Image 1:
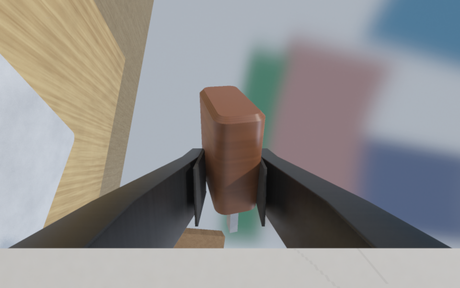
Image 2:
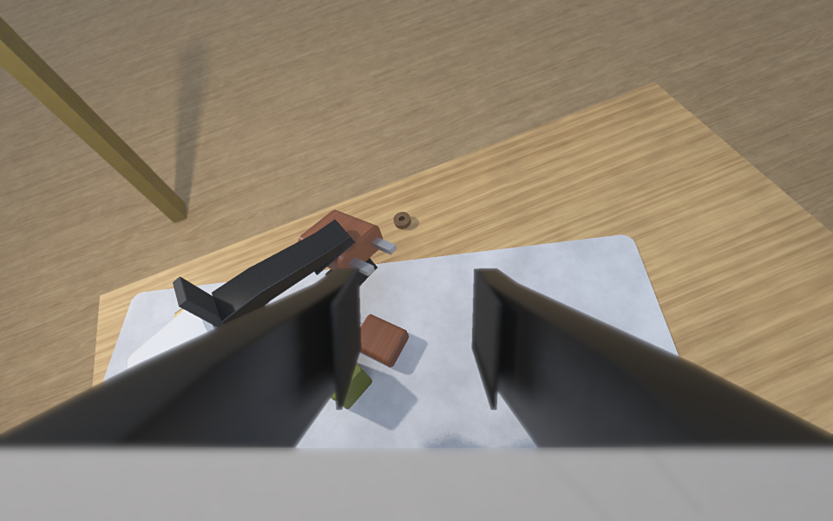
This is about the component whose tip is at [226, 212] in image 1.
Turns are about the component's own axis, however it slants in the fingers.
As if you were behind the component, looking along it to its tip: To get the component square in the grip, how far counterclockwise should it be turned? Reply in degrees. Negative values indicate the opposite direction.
-15.6

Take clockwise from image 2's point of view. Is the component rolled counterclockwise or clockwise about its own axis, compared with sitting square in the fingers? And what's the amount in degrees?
Clockwise, 15.6°

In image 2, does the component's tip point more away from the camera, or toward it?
Toward

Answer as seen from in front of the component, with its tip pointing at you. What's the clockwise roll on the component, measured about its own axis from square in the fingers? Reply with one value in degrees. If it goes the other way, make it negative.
15.6

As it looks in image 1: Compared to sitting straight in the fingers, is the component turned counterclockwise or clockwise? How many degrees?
Counterclockwise, 15.6°
